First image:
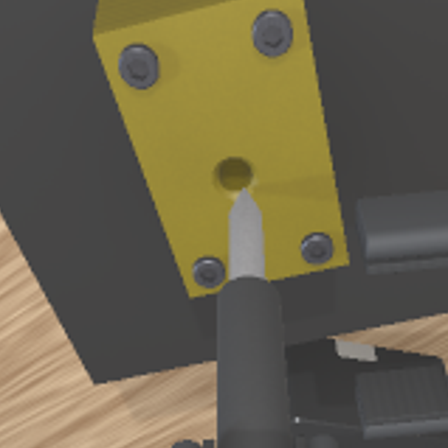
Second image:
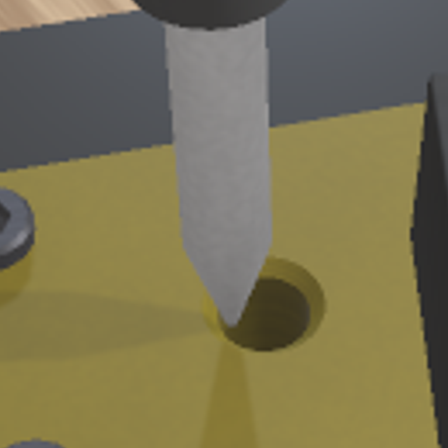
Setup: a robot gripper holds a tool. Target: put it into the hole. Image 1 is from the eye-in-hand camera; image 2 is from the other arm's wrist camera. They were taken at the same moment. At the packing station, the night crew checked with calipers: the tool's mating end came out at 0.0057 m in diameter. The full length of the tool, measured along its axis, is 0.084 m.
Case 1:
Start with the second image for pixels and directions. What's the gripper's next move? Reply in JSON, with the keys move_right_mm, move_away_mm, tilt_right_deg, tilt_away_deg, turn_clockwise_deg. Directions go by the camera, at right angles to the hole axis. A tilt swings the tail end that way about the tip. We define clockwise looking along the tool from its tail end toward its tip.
{"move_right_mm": 2.1, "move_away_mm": 1.4, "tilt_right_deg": 1, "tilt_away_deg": -1, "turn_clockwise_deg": 0}
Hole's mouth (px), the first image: [235, 178]
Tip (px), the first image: [244, 189]
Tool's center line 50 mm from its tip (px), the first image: [252, 384]
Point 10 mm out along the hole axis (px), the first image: [237, 210]
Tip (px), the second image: [231, 320]
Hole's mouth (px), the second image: [263, 304]
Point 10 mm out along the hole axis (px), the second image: [262, 207]
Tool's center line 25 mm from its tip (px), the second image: [216, 51]
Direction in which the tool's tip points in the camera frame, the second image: [0.03, 0.62, 0.78]
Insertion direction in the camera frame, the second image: [0.02, 0.61, 0.79]
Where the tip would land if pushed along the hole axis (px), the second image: [231, 322]
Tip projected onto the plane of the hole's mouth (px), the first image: [244, 189]
